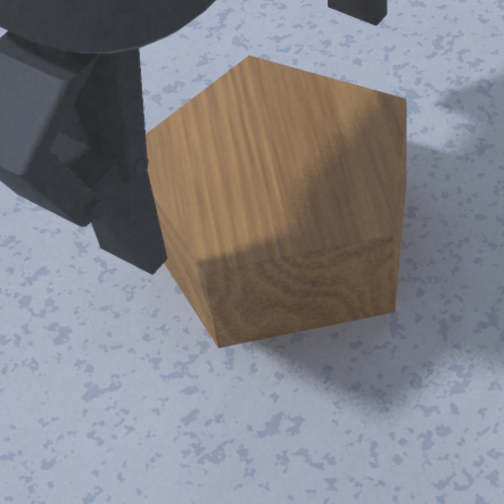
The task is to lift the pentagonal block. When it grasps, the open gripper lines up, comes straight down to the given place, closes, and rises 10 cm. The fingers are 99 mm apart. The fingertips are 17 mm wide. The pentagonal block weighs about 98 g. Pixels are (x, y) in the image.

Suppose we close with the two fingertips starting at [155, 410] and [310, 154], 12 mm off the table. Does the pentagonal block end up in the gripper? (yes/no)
no
